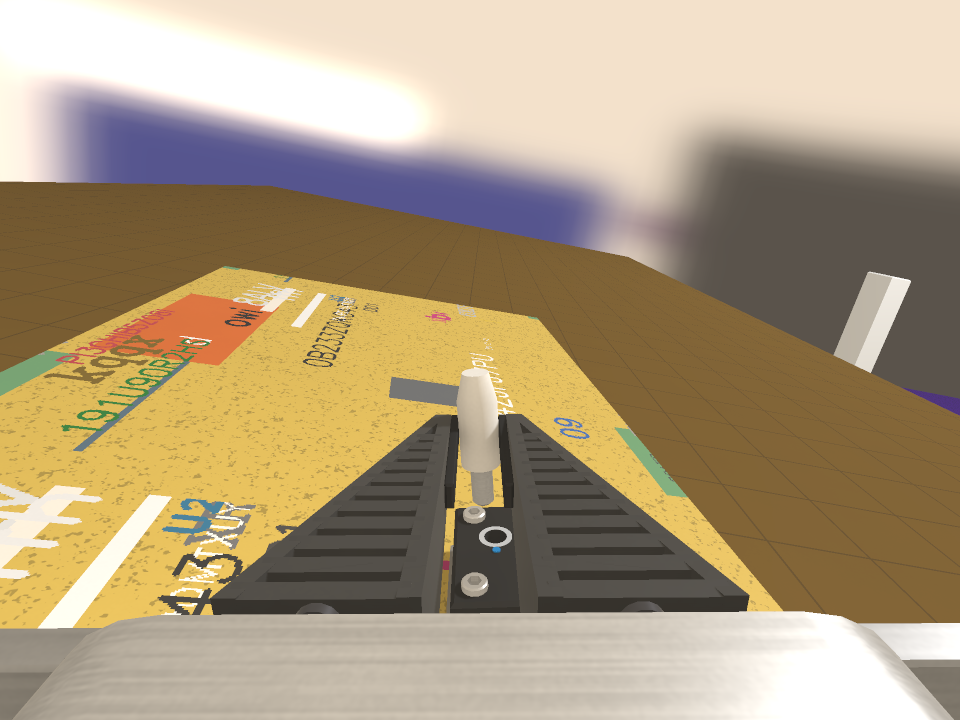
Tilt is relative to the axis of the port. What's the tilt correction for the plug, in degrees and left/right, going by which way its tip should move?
2° left

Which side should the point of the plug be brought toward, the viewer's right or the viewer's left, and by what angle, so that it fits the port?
The viewer's left, 2°

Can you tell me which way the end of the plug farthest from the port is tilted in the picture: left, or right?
Left

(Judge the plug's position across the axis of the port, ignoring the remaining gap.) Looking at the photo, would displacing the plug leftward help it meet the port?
No
